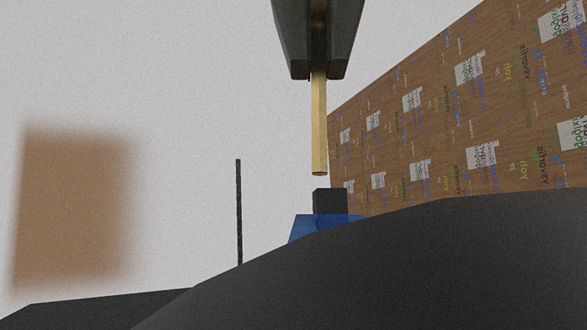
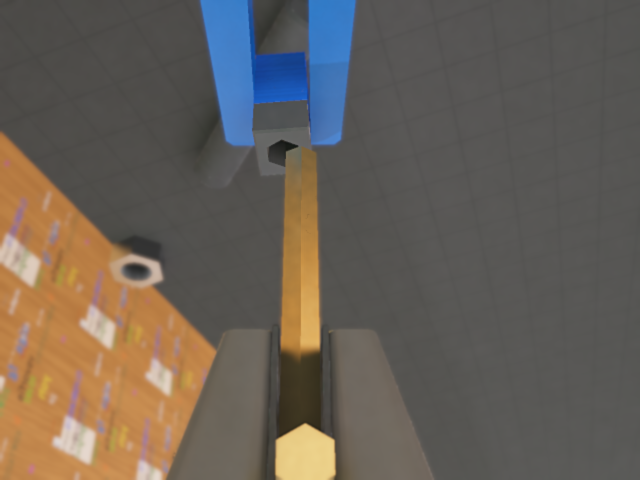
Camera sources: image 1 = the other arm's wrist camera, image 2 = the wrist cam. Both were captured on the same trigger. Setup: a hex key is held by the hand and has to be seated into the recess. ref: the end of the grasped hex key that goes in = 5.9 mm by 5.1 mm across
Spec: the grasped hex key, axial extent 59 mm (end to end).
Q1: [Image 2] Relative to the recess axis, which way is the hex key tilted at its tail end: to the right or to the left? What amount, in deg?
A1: 1° left
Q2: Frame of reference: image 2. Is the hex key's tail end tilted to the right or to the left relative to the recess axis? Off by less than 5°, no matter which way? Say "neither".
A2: neither
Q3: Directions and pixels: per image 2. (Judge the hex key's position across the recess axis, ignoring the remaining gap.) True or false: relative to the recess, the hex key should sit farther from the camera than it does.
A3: True
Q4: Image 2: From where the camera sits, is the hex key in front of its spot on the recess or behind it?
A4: in front
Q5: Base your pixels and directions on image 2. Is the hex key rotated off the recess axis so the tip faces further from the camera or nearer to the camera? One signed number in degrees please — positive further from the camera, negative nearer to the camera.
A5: -4
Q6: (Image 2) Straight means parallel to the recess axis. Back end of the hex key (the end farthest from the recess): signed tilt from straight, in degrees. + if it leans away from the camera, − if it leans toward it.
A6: 4°
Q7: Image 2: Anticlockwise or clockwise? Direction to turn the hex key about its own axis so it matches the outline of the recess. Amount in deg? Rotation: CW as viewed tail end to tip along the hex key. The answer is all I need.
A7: 6° anticlockwise
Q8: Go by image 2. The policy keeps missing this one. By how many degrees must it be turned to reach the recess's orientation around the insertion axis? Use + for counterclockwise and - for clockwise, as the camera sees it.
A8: 6°
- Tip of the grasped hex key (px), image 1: [319, 174]
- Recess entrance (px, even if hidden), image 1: [328, 189]
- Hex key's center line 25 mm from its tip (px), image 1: [318, 102]
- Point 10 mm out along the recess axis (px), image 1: [327, 159]
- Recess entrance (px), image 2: [283, 153]
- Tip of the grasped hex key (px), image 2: [300, 156]
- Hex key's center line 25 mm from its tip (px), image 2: [300, 281]
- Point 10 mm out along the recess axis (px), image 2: [283, 193]
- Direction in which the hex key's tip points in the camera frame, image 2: [-0.02, -0.81, 0.59]
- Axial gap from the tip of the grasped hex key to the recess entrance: 4.5 mm
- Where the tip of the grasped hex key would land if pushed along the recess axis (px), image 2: [300, 139]
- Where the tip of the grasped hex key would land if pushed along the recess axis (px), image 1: [320, 188]
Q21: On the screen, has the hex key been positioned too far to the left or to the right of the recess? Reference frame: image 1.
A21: It has been positioned too far to the left.
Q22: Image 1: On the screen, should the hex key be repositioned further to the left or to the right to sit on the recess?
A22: It should be repositioned further to the right.
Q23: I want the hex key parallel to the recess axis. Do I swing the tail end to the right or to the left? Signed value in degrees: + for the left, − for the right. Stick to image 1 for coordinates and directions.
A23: 1
